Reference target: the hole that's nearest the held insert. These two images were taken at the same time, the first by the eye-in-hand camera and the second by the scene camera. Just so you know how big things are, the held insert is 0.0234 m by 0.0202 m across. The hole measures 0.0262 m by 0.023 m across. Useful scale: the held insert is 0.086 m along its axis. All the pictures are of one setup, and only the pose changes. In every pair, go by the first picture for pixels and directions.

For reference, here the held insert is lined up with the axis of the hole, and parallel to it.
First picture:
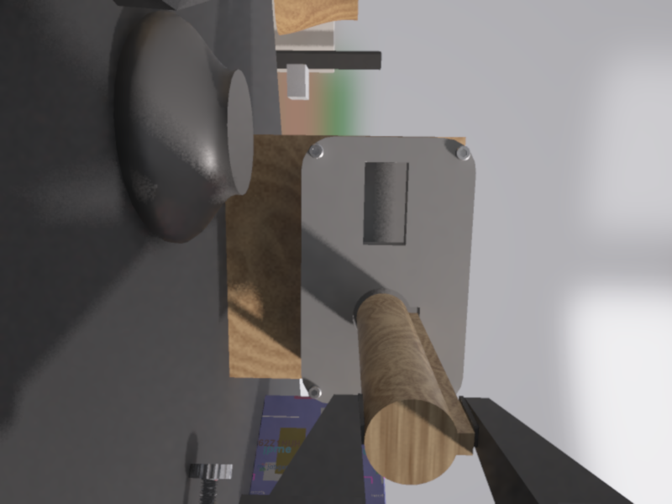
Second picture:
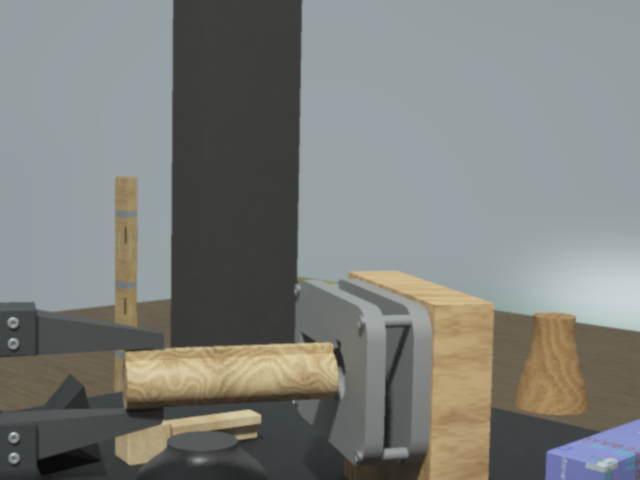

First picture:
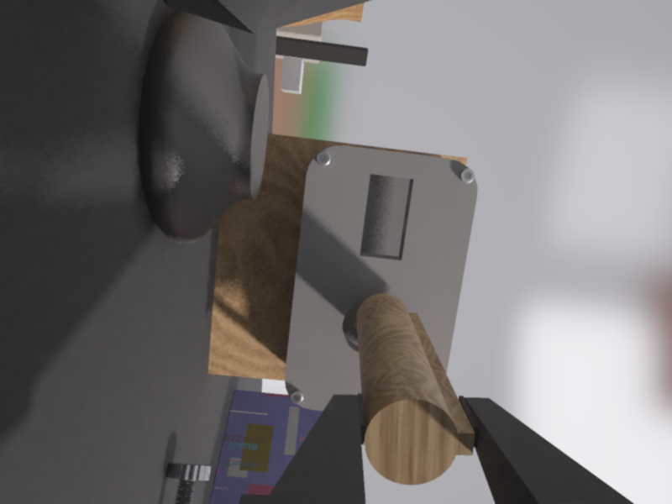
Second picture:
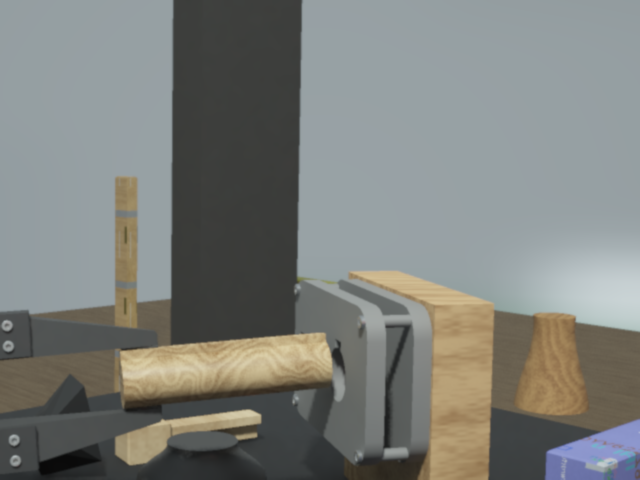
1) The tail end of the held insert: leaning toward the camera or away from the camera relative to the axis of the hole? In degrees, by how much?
Toward, 1.9°

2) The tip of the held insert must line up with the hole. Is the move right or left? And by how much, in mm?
Left, 5.4 mm

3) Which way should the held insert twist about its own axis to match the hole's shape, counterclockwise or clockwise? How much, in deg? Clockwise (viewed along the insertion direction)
Clockwise, 6.0°

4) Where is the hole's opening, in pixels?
[371, 327]

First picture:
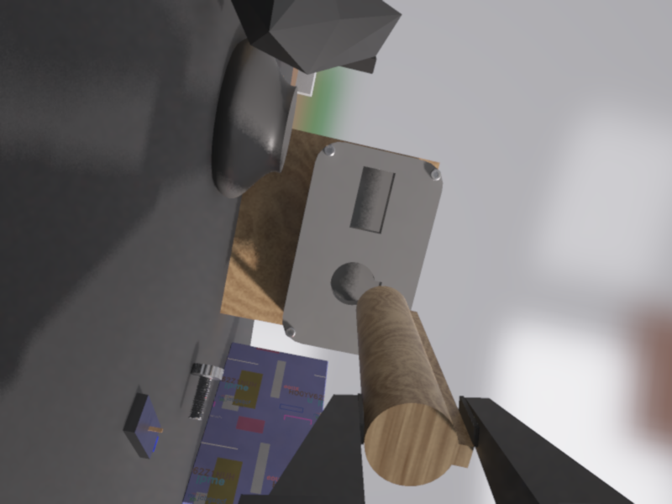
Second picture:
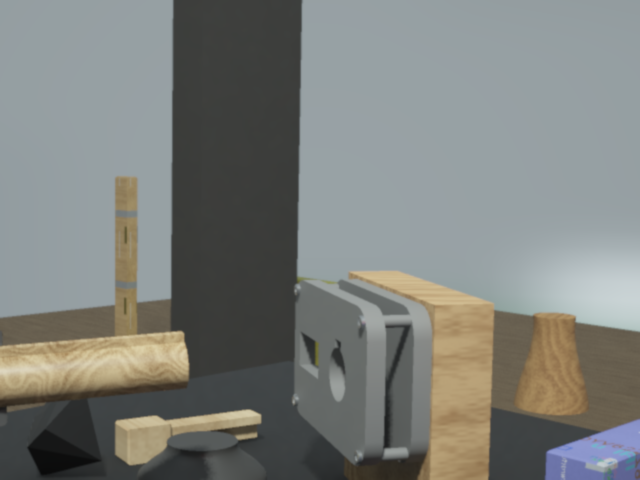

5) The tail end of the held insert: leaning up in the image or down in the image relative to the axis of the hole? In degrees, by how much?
Down, 1.6°

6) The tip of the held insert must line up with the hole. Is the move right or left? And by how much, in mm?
Left, 7.0 mm

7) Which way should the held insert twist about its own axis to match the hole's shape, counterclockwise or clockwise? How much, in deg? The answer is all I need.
Clockwise, 0.5°

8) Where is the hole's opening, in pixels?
[352, 283]

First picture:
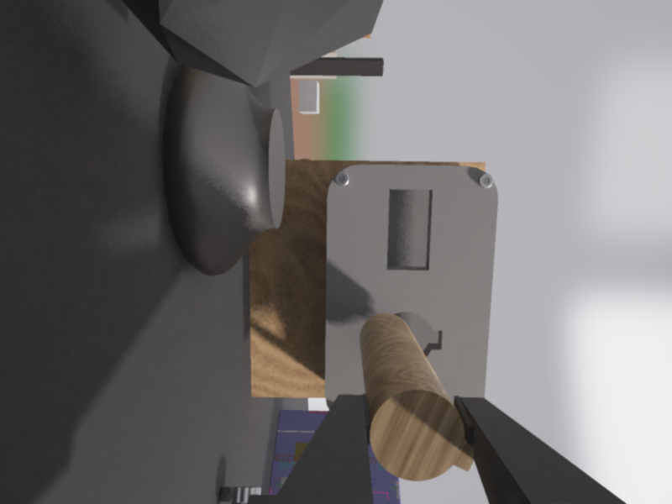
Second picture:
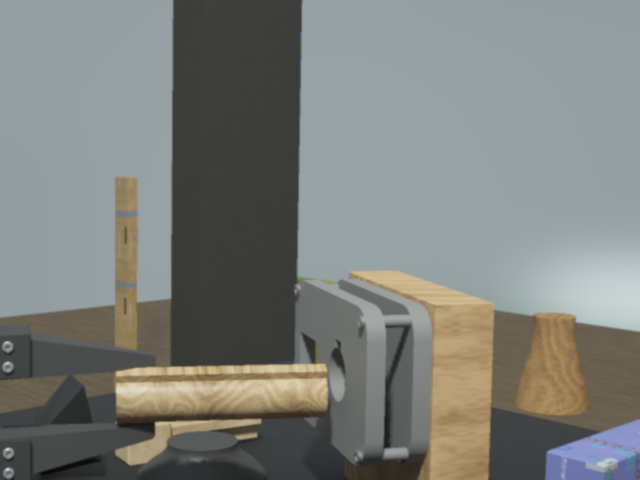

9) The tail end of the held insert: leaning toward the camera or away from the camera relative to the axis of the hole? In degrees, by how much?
Toward, 5.8°

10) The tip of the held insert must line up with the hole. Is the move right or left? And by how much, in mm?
Right, 7.4 mm

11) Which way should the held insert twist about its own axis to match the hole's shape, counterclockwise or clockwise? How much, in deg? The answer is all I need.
Counterclockwise, 23.4°

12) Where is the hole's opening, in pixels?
[405, 339]

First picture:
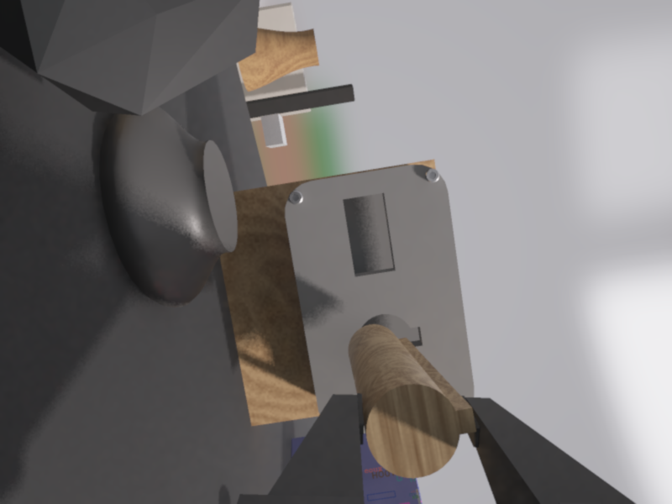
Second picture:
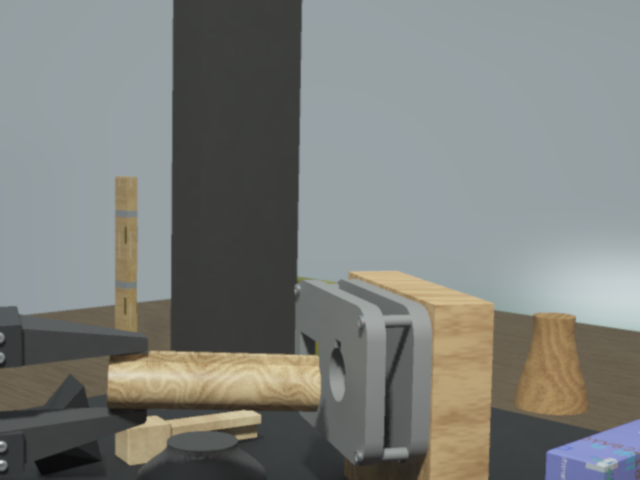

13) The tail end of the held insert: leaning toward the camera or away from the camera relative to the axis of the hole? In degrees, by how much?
Toward, 5.8°

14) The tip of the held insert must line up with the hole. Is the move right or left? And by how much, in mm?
Right, 5.4 mm

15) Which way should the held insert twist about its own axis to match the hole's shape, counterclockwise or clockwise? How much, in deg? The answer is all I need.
Clockwise, 1.0°

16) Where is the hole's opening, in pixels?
[385, 341]
